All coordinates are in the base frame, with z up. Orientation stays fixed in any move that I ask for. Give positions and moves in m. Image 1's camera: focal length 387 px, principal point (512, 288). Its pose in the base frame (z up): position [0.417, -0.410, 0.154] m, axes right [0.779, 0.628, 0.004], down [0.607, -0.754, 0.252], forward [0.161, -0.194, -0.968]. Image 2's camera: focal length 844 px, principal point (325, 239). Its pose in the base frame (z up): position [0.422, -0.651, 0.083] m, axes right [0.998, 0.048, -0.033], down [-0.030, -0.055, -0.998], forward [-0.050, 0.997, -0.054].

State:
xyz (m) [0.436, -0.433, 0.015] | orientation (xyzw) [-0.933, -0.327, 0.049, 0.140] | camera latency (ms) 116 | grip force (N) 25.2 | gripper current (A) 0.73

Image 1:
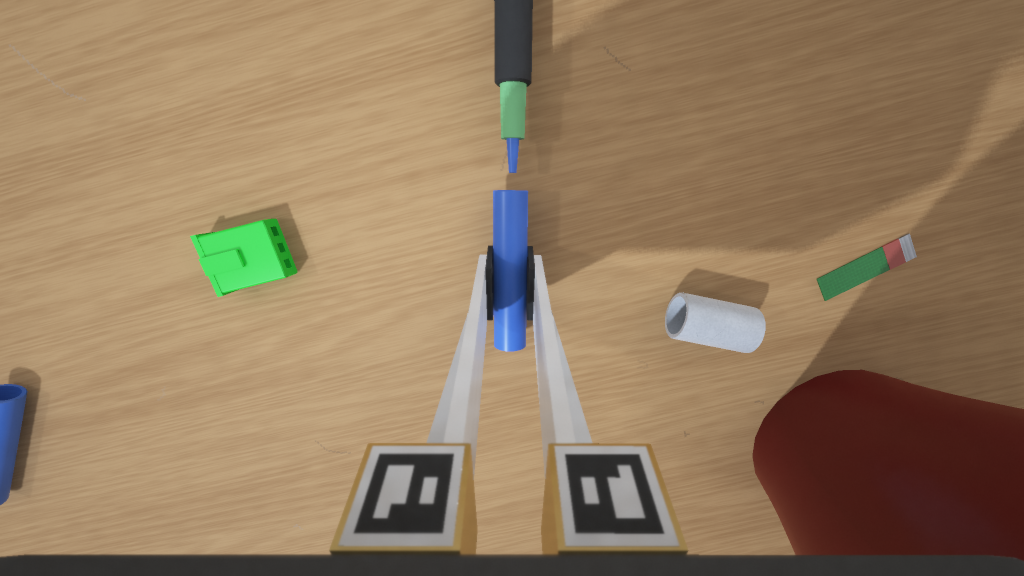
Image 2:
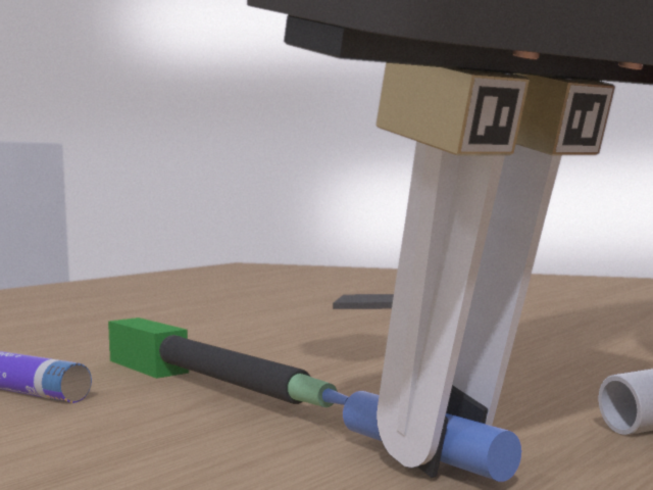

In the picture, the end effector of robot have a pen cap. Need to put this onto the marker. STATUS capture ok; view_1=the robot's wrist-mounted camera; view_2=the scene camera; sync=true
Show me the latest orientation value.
[-0.933, -0.327, 0.049, 0.140]

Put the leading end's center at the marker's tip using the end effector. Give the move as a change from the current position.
[-0.003, 0.005, 0.002]

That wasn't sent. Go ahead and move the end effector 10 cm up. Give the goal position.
[0.436, -0.433, 0.115]
